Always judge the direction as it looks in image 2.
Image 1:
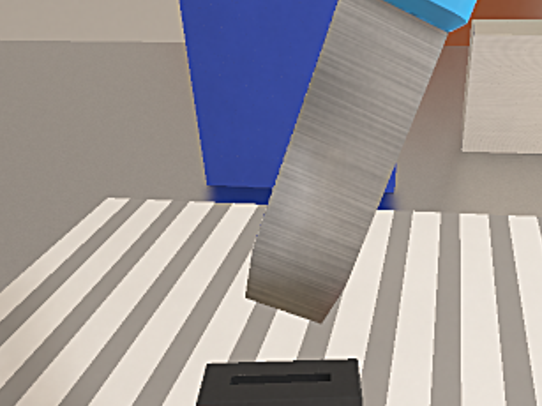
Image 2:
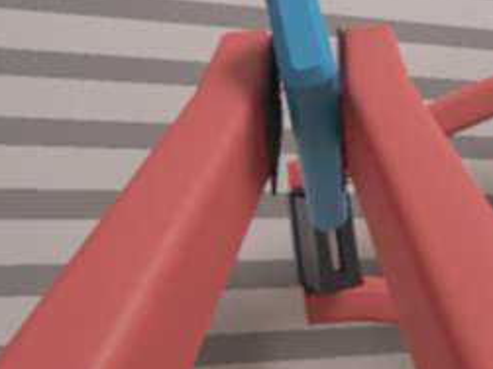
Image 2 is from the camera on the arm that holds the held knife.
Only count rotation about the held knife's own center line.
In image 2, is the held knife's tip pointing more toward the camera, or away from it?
Away
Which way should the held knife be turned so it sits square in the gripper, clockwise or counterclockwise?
Clockwise
